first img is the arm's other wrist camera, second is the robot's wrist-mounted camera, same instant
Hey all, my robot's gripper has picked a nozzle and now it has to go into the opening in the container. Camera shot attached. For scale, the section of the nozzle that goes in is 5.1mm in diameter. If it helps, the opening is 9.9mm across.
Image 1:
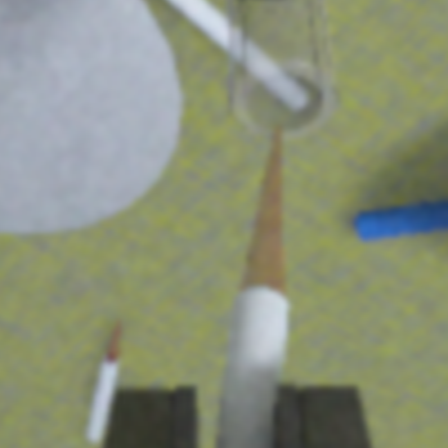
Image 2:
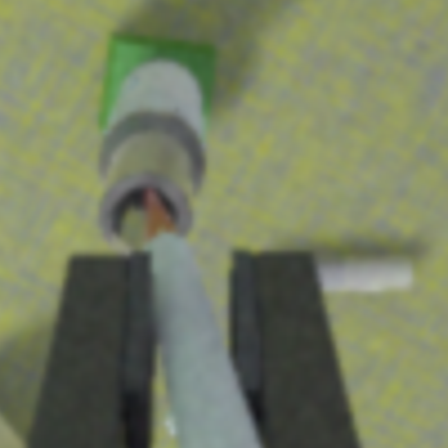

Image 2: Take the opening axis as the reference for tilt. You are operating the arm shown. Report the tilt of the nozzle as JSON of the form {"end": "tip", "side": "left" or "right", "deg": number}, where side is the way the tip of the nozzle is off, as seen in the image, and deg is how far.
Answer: {"end": "tip", "side": "left", "deg": 6}

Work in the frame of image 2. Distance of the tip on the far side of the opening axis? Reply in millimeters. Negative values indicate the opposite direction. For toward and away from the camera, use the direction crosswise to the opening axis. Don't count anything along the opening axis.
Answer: -4.3

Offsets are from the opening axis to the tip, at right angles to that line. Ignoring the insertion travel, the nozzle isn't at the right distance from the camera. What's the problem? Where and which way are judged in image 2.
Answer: It's too close to the camera.
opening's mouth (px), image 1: (283, 103)
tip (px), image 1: (277, 129)
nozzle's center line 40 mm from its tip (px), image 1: (251, 393)
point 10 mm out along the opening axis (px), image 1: (288, 159)
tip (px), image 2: (149, 191)
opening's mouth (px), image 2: (144, 218)
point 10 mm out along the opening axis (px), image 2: (141, 240)
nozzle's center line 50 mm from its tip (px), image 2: (187, 331)
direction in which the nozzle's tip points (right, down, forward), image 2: [-0.05, -0.22, 0.98]
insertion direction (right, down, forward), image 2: [0.06, -0.21, 0.98]
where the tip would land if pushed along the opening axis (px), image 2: (149, 190)
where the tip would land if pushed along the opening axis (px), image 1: (277, 127)
